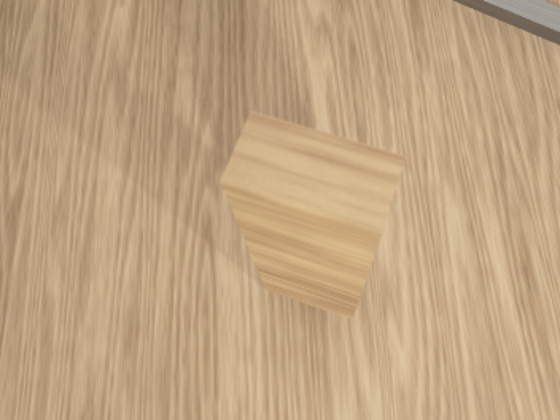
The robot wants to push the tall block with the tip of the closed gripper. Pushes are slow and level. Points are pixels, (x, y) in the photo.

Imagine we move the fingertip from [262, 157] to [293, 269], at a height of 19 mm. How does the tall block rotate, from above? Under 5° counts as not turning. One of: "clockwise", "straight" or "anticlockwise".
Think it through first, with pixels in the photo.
In the photo, it goes mostly down.
The center of mass is at [315, 243]. Projected to the push's height, it's at [316, 272].
The push's line passes left of the center of mass.
Pushing down, left of the center of mass, turns it counterclockwise.
Answer: anticlockwise
